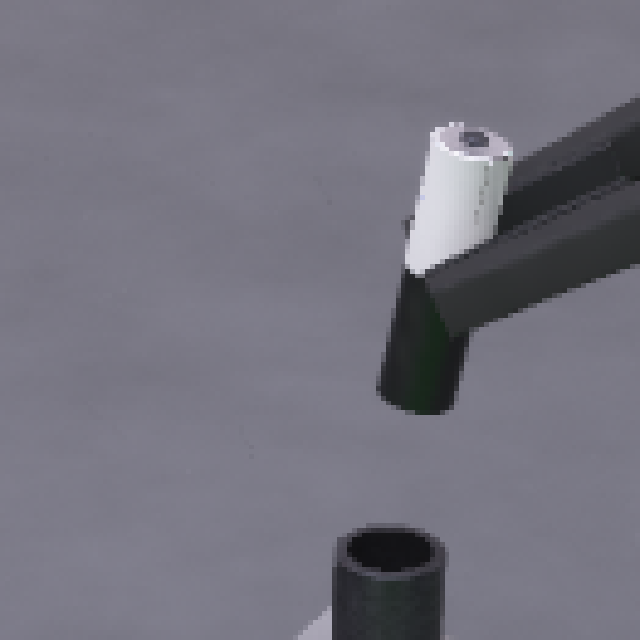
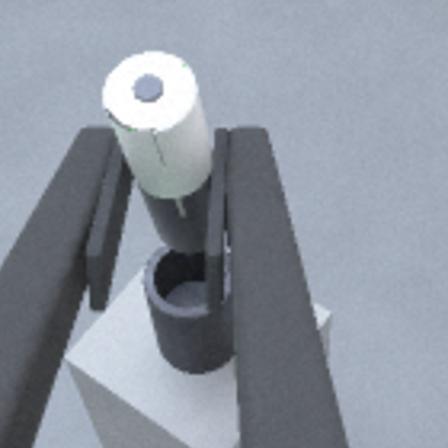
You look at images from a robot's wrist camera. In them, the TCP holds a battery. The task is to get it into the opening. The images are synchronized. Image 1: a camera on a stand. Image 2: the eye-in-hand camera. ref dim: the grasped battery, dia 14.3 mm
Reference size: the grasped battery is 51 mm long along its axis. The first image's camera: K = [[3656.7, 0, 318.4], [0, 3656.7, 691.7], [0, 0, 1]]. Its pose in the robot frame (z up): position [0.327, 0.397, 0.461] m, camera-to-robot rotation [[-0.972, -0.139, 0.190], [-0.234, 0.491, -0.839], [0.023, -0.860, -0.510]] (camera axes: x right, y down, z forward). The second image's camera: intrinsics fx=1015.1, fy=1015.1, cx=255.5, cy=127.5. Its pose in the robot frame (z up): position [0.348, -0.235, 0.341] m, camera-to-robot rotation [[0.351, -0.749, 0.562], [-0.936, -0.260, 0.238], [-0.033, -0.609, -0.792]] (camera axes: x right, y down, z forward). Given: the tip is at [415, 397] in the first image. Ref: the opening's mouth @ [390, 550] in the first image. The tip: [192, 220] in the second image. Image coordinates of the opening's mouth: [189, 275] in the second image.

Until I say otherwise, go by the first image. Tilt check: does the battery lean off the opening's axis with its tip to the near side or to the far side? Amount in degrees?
far side, 1 degree

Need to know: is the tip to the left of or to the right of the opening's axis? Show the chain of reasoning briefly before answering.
Tip at [415, 397], opening at [390, 550]
Gap along the axis ≈ 29.1 mm
Pushed straight in, it lands at [409, 540]
Its miss has a component of 19.0 px right
Scale that way ≈ 5.49 px/mm
Offset = 19.0 / 5.49 = 3.5 mm
=> right

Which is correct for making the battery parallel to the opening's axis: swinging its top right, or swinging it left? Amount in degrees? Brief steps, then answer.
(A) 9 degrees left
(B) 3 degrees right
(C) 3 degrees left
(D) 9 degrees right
Tip at [415, 397]
50 mm back along its center line: [473, 141]
If it were straight, that would be at [426, 134]
The difference has a component of 47.8 px right
At about 5.83 px/mm, that's 47.8 / 5.83 = 8.2 mm
Its top leans asin(8.2 / 50) = 9° that way, so its tip points left
=> A

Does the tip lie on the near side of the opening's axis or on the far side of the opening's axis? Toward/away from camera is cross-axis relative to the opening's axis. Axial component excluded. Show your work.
The first image: tip at [415, 397], opening at [390, 550]
The second image: tip at [192, 220], opening at [189, 275]
Let g be the gap along the axis, d the offset away from the first image's camera, and s the offset to the right in the first image
s ≈ 3.5 mm
In the first image it looks 27.4 mm out along the axis: 0.88 g + 0.48 d = 27.4
In the second image it looks 2.4 mm across the axis (right is positive): 0.94 d - 0.34 s = 2.4
Solving: g = 29.1 mm, d = 3.8 mm
=> far side

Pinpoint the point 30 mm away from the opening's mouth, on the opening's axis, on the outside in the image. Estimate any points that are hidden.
[395, 401]

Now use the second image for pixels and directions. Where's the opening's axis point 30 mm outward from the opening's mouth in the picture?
[176, 200]

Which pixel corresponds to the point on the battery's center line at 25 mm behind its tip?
[173, 163]

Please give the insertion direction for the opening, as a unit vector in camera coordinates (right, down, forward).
[0.03, 0.61, 0.79]

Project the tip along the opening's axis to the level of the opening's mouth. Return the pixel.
[203, 291]
